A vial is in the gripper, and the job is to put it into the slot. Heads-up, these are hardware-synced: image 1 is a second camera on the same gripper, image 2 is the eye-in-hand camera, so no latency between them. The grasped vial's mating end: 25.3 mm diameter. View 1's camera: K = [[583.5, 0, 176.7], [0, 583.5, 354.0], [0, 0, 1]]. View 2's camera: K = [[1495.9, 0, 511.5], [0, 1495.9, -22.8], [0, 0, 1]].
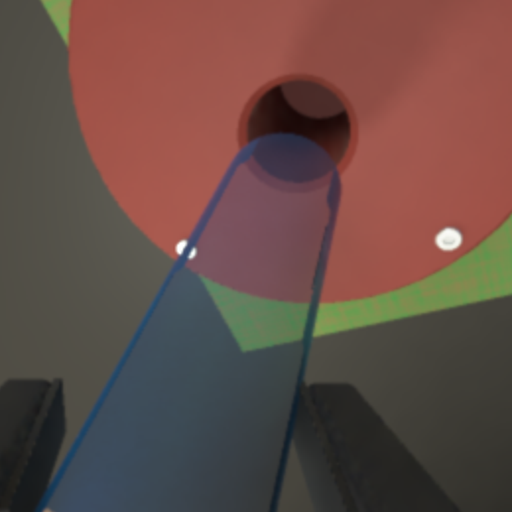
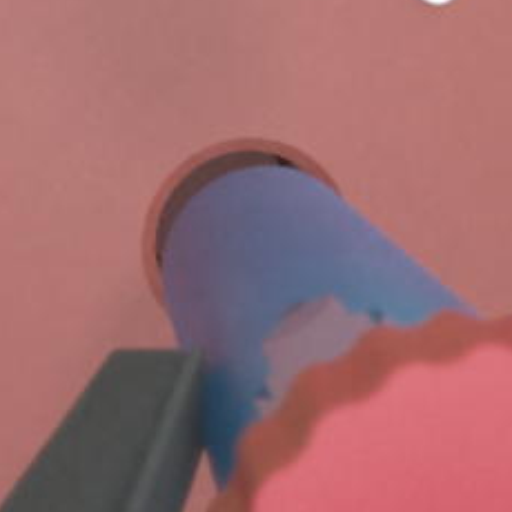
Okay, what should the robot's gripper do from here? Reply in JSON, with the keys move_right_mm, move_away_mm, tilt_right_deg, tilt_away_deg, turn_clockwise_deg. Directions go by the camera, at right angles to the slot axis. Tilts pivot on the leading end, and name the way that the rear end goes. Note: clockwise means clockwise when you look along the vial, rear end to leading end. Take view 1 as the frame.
{"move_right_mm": -1.6, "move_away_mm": -0.7, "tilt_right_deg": 0, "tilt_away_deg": 2, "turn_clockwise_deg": 0}
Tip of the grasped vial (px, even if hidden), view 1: [282, 189]
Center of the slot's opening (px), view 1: [296, 137]
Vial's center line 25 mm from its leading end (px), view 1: [260, 247]
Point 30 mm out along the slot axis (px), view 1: [273, 192]
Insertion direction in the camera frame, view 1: [0.30, -0.65, 0.70]
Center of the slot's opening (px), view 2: [248, 242]
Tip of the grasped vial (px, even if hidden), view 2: [263, 264]
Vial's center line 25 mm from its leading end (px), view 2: [289, 306]
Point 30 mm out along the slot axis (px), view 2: [277, 277]
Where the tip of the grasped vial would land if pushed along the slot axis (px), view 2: [238, 235]
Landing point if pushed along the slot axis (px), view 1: [300, 142]
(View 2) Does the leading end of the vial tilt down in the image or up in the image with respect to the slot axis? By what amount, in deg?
1 degree up
